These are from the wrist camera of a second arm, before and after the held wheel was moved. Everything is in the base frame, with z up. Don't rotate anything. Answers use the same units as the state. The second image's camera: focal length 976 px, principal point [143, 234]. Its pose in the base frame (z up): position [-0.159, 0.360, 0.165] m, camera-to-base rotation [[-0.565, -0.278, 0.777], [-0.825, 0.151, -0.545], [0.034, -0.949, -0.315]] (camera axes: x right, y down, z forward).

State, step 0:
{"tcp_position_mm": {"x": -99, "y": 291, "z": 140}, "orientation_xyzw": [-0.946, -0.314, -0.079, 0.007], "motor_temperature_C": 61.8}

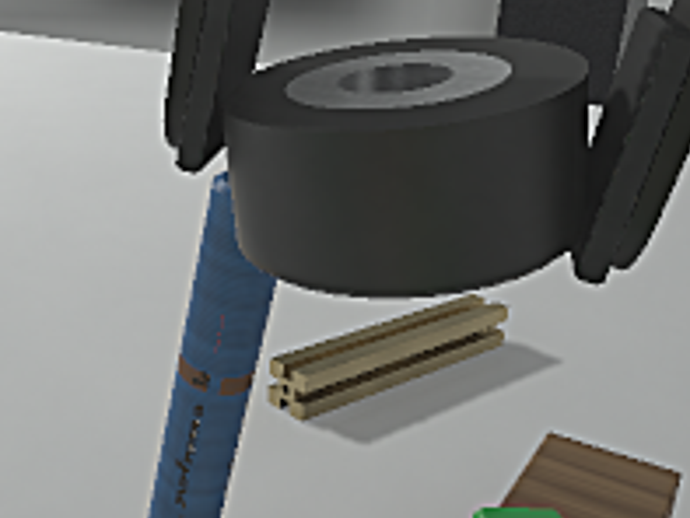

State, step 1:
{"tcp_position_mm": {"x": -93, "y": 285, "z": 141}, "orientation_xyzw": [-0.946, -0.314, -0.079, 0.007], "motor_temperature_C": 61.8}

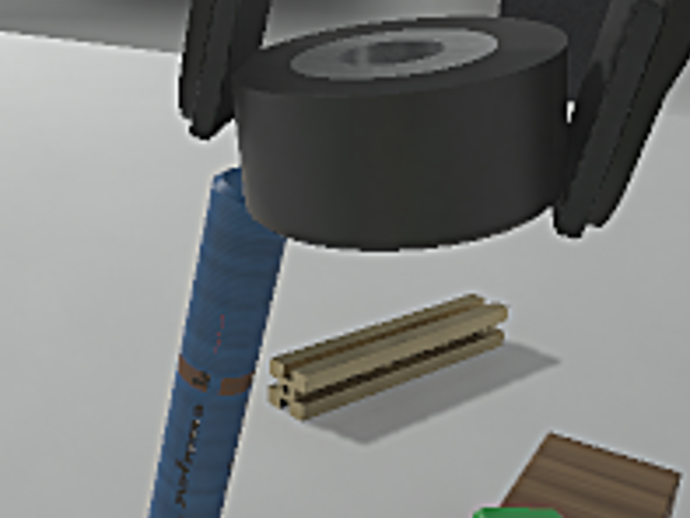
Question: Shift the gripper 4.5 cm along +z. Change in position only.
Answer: {"x": 0, "y": 0, "z": 45}

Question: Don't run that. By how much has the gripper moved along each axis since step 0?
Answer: {"x": 6, "y": -6, "z": 1}

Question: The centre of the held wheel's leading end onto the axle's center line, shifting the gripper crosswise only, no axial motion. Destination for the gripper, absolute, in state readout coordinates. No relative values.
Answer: {"x": -77, "y": 290, "z": 144}
